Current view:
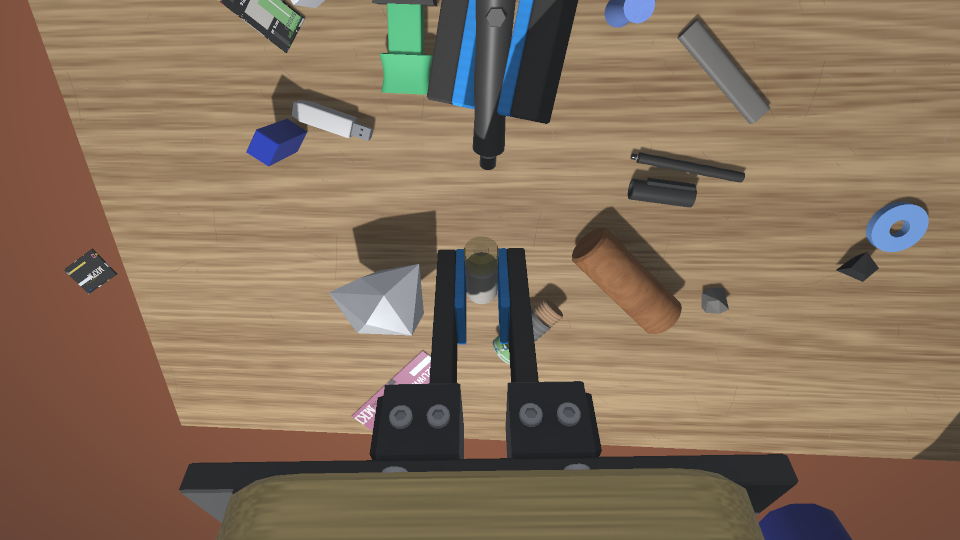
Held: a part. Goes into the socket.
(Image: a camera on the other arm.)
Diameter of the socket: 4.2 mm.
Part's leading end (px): (487, 165)
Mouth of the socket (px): (481, 249)
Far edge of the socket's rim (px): (481, 243)
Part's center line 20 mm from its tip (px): (491, 80)
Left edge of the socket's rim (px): (473, 250)
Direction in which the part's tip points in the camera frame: [-0.02, 0.66, 0.75]
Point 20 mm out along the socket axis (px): (480, 201)
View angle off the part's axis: 54 degrees

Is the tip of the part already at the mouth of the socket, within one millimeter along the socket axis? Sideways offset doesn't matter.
No
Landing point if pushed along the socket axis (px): (487, 250)

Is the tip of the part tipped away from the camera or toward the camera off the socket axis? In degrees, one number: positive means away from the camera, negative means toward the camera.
-8

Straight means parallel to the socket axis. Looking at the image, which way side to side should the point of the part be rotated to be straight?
Right

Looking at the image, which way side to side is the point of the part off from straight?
Left
